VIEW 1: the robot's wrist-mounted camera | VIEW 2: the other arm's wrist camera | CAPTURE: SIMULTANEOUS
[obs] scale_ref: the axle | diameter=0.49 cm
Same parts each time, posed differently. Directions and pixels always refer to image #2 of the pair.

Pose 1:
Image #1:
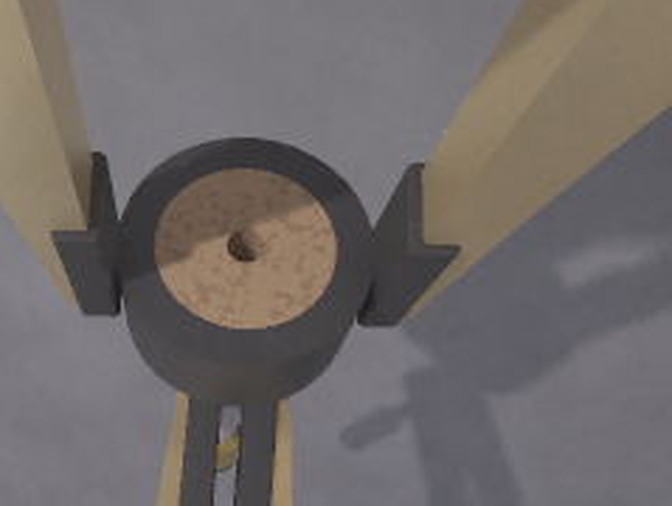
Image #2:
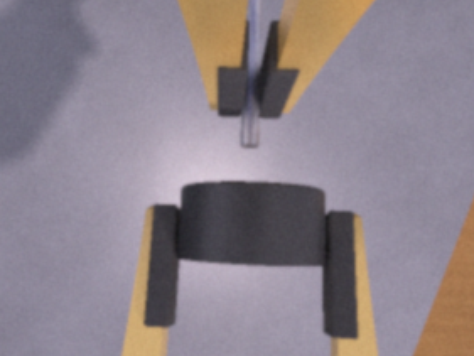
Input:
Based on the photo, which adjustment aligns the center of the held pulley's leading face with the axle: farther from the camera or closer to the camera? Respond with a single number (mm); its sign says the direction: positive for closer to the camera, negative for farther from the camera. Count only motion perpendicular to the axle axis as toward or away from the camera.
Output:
10
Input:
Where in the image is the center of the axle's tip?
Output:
(249, 146)
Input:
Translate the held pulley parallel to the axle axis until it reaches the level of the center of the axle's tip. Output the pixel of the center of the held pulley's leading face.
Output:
(252, 155)

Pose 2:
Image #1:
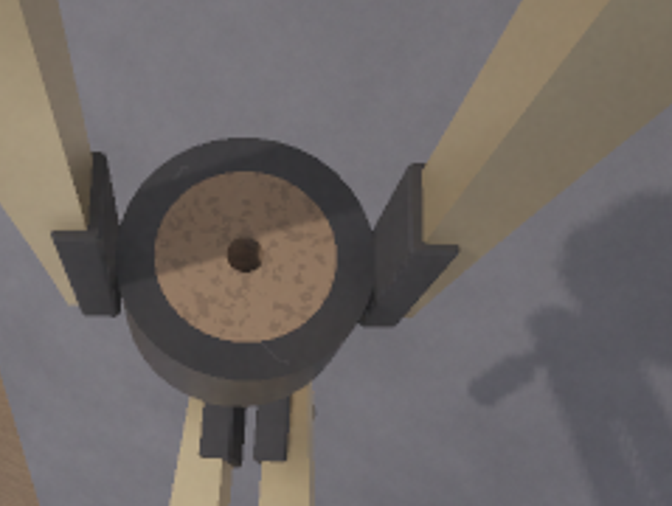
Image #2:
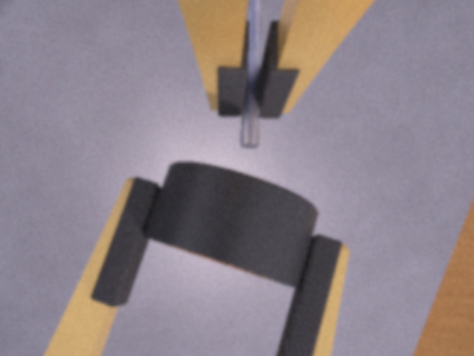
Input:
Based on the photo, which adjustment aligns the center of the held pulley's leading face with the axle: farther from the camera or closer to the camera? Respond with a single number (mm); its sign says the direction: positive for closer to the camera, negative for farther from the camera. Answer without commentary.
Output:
0
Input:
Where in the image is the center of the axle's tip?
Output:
(249, 146)
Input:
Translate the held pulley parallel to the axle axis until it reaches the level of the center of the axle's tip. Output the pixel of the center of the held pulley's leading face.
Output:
(244, 146)

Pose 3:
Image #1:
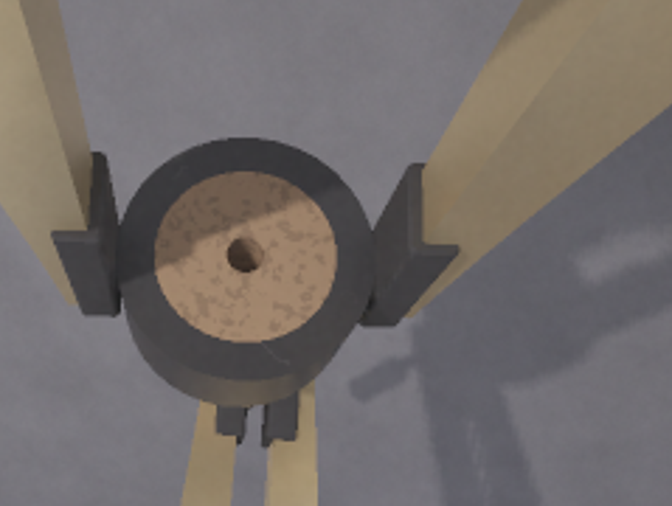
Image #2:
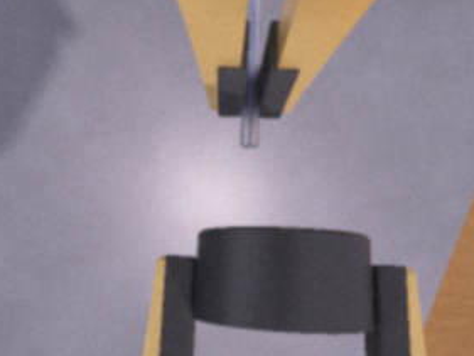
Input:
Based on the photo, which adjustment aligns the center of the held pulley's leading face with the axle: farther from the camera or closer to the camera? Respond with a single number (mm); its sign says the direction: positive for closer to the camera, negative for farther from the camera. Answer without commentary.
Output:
-6
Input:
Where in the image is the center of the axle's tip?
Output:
(249, 146)
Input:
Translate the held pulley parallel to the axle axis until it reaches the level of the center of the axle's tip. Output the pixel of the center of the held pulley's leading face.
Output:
(282, 140)

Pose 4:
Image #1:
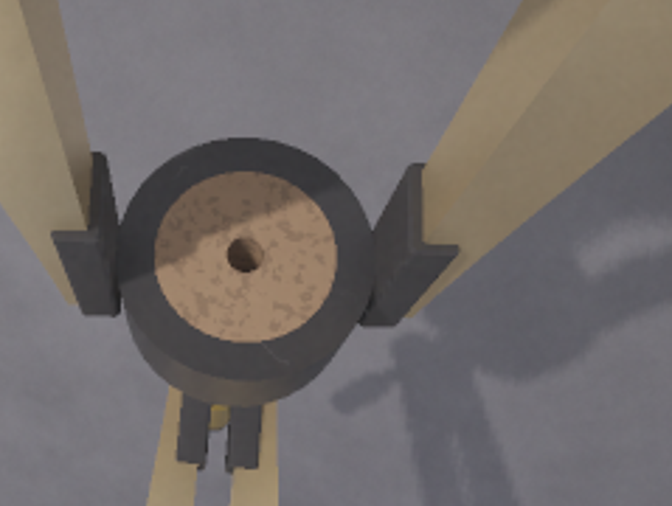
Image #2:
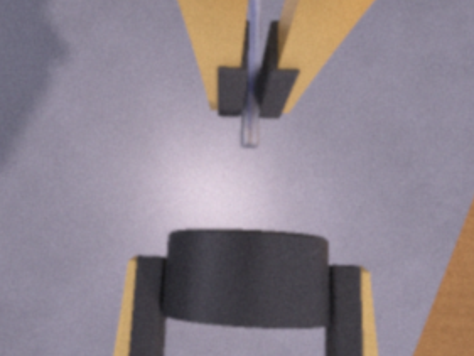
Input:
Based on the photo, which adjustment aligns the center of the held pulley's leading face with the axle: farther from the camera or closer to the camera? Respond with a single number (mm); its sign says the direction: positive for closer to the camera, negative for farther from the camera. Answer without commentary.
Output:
0
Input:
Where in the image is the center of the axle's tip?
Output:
(249, 146)
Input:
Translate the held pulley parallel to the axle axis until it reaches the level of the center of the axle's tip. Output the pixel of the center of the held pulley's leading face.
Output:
(249, 146)

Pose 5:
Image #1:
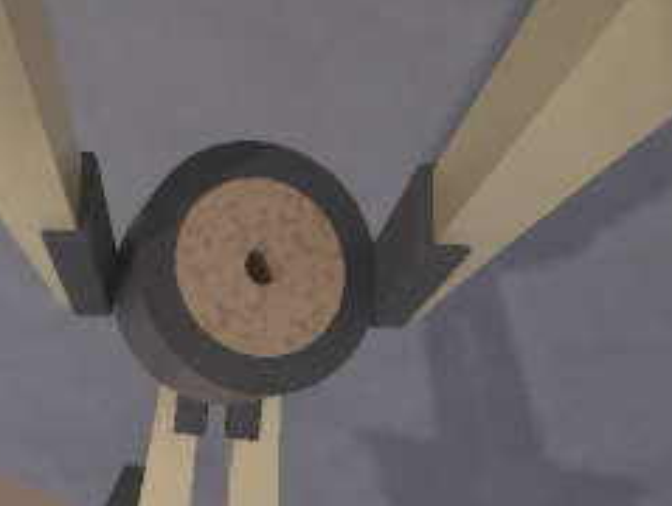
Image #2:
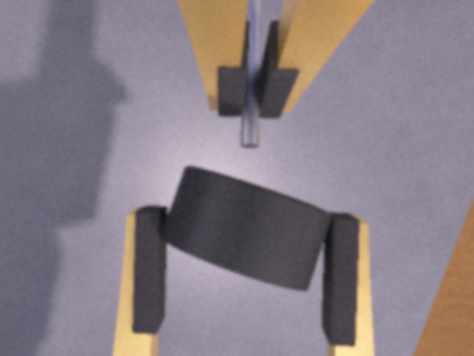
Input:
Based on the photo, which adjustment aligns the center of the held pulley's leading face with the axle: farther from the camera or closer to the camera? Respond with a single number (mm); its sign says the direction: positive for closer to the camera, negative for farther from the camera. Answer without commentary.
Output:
2
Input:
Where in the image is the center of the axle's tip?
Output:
(249, 146)
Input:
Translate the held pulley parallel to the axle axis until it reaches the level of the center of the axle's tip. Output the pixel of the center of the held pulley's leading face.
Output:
(258, 148)
